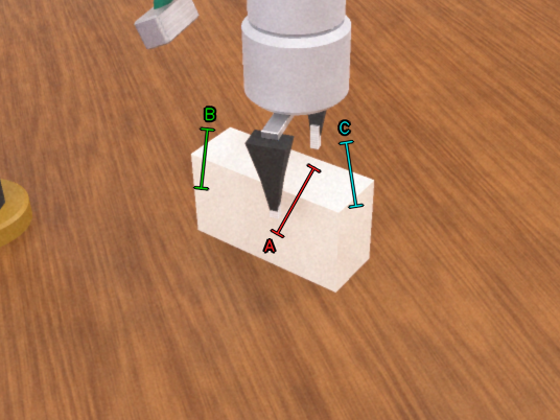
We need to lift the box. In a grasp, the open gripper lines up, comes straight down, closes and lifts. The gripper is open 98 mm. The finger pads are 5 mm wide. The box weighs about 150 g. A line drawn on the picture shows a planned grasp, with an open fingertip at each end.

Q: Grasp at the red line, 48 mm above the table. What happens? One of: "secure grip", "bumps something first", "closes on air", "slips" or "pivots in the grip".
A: secure grip
